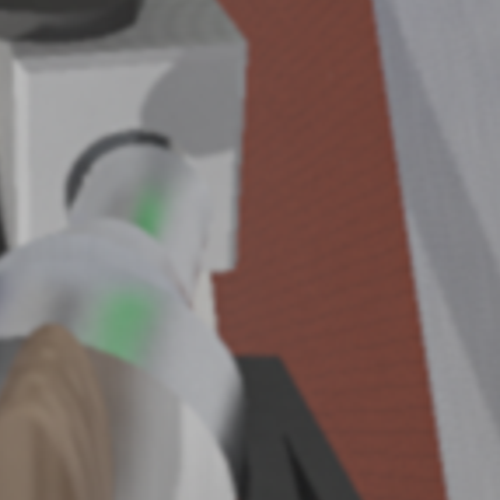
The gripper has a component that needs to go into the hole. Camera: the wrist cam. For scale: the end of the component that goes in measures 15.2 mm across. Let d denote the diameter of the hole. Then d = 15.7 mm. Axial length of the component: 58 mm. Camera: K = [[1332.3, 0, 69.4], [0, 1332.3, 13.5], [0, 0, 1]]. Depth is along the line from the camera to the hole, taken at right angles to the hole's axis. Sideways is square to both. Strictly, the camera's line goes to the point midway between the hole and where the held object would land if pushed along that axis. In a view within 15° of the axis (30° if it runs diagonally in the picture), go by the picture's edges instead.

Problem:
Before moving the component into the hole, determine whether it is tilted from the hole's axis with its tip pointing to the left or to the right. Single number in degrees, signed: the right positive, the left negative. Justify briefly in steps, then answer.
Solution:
Tip at (147, 201)
30 mm back along its center line: (95, 361)
If it were straight, that would be at (218, 362)
The difference has a component of 112.5 px to the left
At about 10.69 px/mm, that's 112.5 / 10.69 = 10.5 mm
Its rear end leans asin(10.5 / 30) = 20° that way, so its tip points to the right
Answer: 20
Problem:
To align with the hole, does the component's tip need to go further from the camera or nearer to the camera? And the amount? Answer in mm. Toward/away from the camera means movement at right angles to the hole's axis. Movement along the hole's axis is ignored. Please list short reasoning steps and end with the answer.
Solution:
Tip at (147, 201), hole at (129, 188)
Gap along the axis ≈ 10.4 mm
Pushed straight in, it lands at (128, 158)
Its miss has a component of 28.9 px nearer to the camera
Scale that way ≈ 7.06 px/mm
Offset = 28.9 / 7.06 = 4.1 mm
Answer: Further, 4.1 mm
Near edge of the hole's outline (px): (107, 137)
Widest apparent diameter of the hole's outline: 128 px
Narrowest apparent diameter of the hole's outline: 109 px
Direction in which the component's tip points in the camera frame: [0.21, -0.37, 0.90]
